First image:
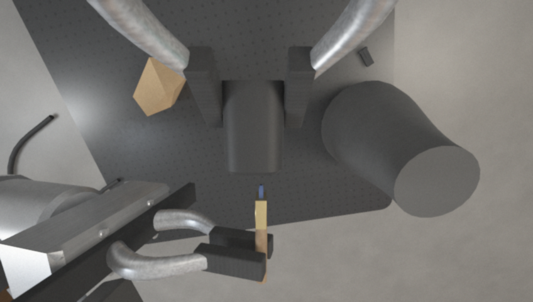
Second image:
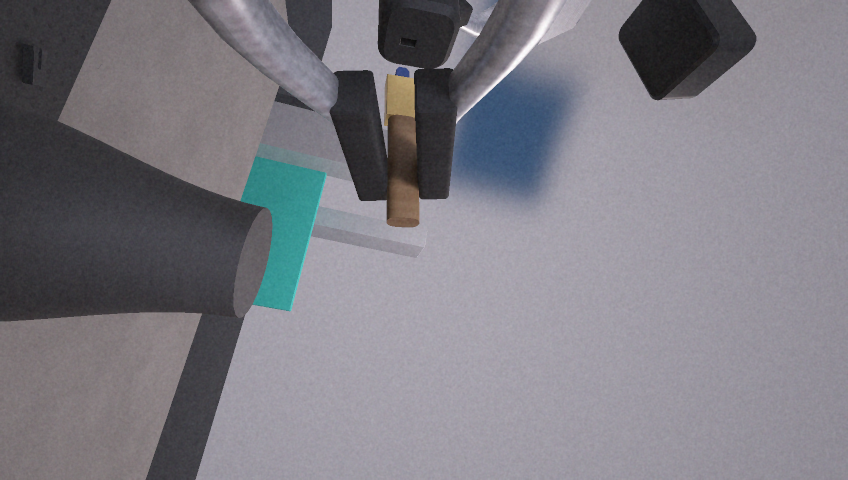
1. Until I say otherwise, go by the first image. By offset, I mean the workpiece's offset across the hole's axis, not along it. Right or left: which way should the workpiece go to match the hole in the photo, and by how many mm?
Left, 1.3 mm
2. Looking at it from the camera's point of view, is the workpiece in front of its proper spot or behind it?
behind
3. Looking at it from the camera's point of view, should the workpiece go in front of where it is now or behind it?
front
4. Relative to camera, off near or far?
Far
